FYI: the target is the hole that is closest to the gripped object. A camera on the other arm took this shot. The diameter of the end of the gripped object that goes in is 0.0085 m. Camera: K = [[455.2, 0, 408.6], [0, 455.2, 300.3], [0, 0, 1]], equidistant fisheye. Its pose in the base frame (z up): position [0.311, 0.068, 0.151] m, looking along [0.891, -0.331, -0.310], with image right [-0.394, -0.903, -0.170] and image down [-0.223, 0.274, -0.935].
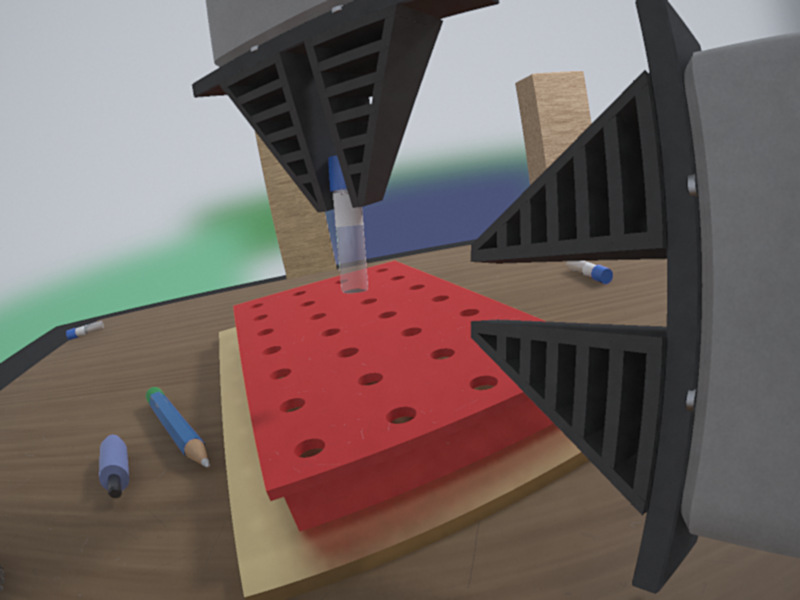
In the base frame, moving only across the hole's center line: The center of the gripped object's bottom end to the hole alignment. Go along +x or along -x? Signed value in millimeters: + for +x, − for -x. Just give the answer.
0.7

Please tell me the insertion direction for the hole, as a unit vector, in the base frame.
[0.00, 0.00, -1.00]

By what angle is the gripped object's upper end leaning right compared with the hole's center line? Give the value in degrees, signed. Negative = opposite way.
7

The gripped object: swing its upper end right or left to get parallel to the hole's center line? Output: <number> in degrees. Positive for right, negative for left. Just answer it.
-7

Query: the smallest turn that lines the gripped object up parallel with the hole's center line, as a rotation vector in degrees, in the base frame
[-8, -5, 0]

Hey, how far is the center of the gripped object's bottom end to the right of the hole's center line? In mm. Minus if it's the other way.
1.5

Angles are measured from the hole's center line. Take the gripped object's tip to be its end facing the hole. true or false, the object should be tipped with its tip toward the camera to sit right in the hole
false

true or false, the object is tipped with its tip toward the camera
true
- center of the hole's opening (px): (370, 379)
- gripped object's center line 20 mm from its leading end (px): (349, 227)
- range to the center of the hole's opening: 15.6 cm
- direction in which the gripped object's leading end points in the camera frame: [0.07, 0.98, 0.18]
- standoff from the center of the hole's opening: 31.4 mm
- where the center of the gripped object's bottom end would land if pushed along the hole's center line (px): (374, 378)
